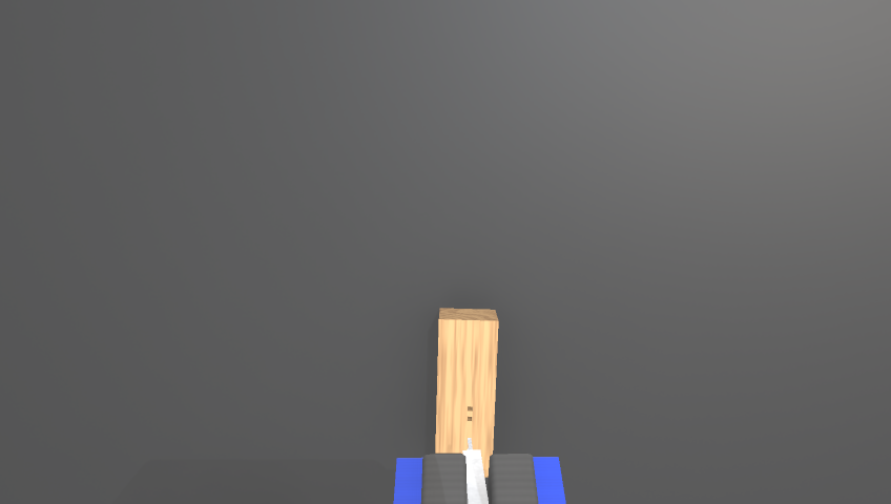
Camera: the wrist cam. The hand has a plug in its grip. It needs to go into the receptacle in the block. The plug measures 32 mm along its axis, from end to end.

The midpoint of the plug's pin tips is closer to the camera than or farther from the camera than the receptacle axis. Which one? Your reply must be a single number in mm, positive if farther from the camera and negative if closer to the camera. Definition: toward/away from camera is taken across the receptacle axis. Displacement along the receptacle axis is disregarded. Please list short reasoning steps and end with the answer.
Tip at [469, 444], receptacle at [469, 414]
Gap along the axis ≈ 15.5 mm
Pushed straight in, it lands at [467, 413]
Its miss has a component of 0.5 px closer to the camera
Scale that way ≈ 3.94 px/mm
Offset = 0.5 / 3.94 = 0.1 mm
=> -0.1
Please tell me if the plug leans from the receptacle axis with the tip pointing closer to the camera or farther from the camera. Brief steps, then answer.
If it were straight, the plug would be seen about 27° from end-on
It's seen about 32° from end-on
Its rear end leans 32 - 27 = 5° farther from the camera, so its tip points closer to the camera
=> Closer
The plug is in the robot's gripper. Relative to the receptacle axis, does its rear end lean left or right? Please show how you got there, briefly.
Tip at [469, 444]
10 mm back along its center line: [472, 472]
If it were straight, that would be at [470, 468]
The difference has a component of 1.6 px right
At about 5.08 px/mm, that's 1.6 / 5.08 = 0.3 mm
Its rear end leans asin(0.3 / 10) = 2° that way, so its tip points left
=> Right
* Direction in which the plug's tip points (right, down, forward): [-0.04, -0.23, 0.97]
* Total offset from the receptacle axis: 0.6 mm
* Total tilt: 5 degrees
